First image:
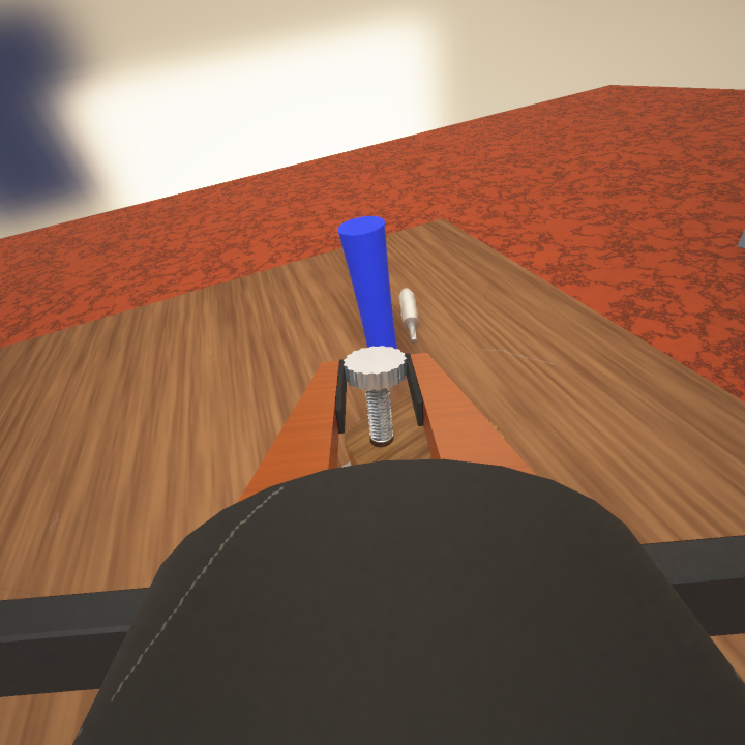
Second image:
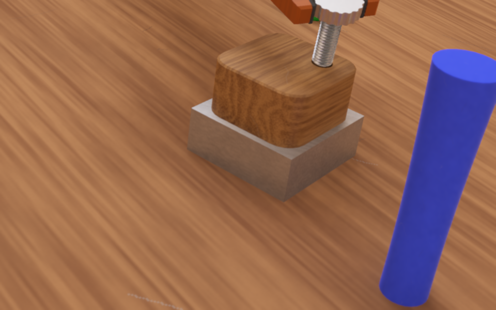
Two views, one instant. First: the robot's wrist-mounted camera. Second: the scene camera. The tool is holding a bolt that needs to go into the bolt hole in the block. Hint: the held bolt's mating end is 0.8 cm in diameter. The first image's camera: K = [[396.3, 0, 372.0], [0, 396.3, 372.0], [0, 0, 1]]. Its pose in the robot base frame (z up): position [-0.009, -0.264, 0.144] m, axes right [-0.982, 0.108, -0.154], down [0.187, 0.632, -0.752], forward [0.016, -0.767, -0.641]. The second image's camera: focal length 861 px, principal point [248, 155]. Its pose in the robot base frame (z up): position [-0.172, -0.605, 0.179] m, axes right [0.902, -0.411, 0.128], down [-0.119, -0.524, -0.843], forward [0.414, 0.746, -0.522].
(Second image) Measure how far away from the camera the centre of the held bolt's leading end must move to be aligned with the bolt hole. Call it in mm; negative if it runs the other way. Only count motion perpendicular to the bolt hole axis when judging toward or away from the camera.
0.1

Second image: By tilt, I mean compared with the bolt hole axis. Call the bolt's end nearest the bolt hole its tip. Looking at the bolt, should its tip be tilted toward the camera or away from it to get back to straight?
toward

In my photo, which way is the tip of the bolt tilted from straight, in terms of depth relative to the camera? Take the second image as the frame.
Away from the camera
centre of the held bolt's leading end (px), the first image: [381, 435]
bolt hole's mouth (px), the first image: [381, 437]
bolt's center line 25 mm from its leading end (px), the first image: [375, 370]
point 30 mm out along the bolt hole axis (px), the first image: [367, 371]
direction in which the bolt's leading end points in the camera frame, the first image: [0.09, 0.88, 0.47]
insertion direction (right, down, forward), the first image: [0.15, 0.75, 0.64]
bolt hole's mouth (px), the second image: [322, 62]
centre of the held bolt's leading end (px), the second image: [322, 60]
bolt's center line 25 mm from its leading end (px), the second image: [335, 6]
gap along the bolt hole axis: 0.9 mm
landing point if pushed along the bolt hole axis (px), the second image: [321, 62]
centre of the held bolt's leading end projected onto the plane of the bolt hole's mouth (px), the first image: [382, 437]

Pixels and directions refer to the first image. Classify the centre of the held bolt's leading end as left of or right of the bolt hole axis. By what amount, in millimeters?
right, 0.1 mm

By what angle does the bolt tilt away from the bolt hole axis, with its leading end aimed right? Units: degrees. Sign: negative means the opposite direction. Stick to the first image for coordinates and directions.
-6
